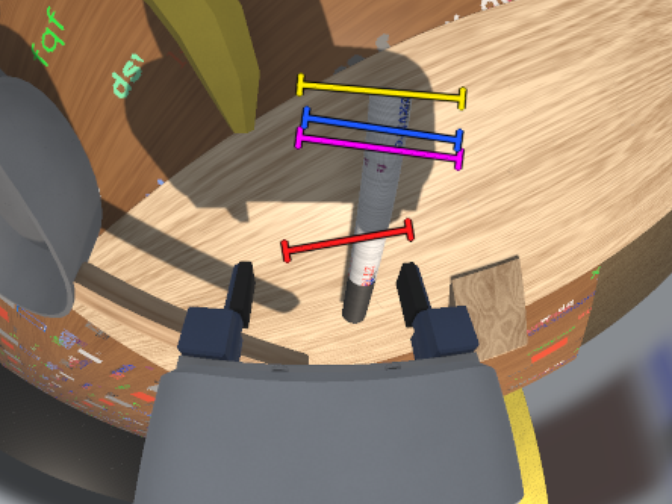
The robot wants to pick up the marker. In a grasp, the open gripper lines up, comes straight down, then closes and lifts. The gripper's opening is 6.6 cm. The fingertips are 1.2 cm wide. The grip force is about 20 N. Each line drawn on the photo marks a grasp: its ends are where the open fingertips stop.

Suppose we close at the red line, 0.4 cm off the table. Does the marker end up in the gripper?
Yes.
